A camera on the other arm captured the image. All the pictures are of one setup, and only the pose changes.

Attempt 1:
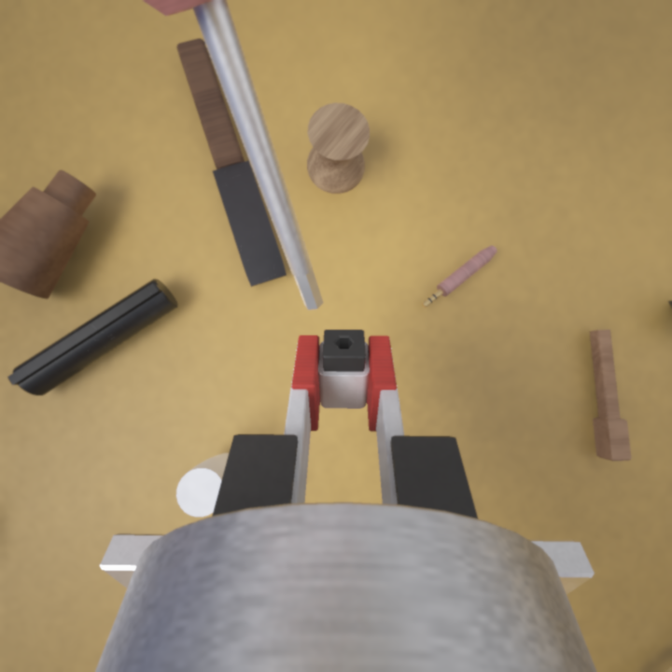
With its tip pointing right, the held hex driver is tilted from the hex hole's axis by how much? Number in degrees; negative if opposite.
12.2
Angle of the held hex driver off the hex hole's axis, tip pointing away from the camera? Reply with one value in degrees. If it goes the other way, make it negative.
-1.1
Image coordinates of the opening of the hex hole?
[344, 342]
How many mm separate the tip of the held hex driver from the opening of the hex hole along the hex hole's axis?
20.9 mm

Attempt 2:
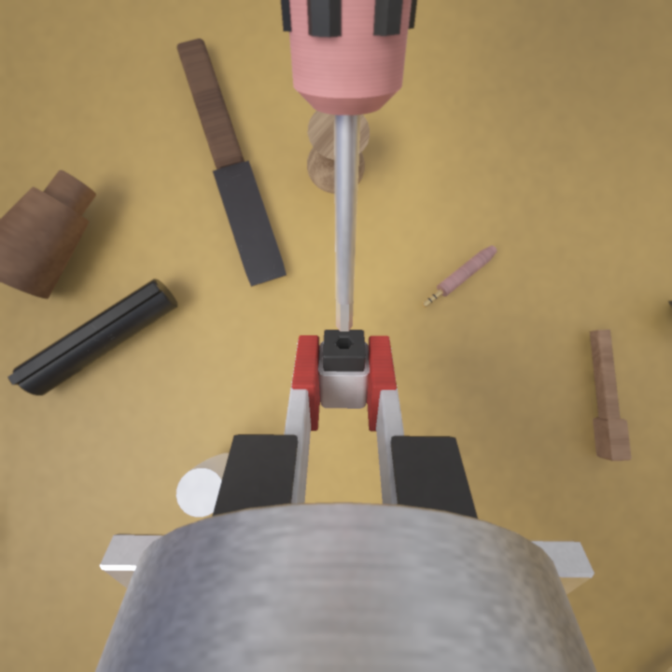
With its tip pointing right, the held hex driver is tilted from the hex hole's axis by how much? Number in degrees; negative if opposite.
0.0
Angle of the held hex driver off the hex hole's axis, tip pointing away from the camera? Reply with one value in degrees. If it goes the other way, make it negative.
0.0
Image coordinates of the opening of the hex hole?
[344, 342]
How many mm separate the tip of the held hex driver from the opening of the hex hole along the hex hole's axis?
6.3 mm

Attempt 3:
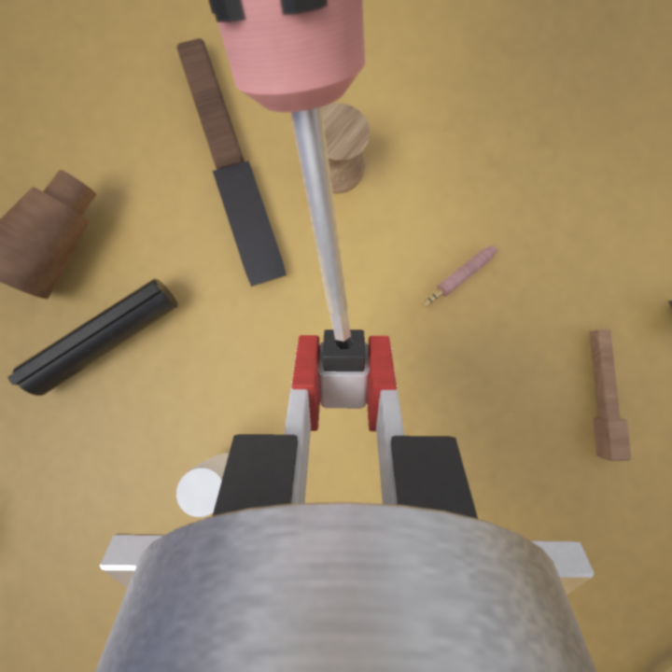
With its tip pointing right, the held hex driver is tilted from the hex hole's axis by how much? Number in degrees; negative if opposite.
6.3
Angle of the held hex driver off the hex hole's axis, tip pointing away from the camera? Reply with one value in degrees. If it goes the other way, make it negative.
4.0
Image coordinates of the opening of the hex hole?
[344, 342]
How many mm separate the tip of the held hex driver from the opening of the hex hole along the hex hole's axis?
10.4 mm
